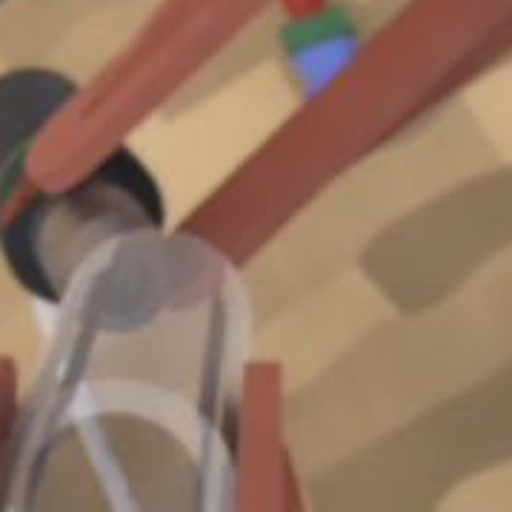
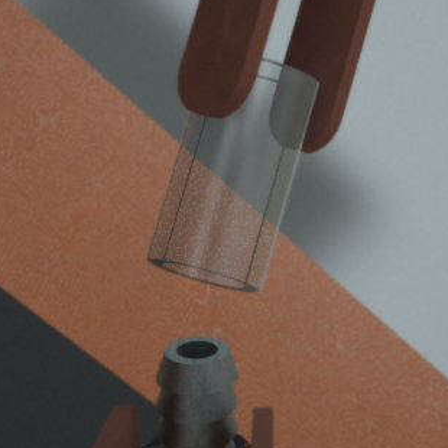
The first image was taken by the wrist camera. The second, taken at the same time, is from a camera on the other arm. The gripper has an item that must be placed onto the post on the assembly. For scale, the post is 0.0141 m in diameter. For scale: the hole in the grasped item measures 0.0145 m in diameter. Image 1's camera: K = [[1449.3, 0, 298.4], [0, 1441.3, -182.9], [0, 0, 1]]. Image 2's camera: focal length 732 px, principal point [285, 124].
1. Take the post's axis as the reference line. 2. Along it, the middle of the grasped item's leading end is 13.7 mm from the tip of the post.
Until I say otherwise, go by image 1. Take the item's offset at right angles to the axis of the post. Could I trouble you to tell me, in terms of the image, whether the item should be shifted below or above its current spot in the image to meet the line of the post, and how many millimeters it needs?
Below, 1.7 mm

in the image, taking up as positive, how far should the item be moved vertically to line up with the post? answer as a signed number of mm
-1.7 mm

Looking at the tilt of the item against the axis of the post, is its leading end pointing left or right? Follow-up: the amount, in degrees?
20.5° right

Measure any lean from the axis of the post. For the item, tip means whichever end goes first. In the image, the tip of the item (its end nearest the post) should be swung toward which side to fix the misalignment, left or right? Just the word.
left
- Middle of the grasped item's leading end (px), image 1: [156, 320]
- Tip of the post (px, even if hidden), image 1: [123, 286]
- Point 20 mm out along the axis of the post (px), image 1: [172, 361]
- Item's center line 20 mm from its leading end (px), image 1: [136, 407]
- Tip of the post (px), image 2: [197, 349]
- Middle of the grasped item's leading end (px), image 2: [203, 275]
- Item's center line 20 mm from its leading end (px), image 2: [237, 159]
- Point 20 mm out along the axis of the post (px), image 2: [197, 236]
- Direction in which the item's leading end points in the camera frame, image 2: [-0.27, 0.96, -0.11]
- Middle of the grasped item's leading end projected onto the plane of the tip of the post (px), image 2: [203, 352]
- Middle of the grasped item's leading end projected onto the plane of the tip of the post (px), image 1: [124, 272]

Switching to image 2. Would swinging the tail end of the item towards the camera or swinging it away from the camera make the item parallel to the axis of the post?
Towards
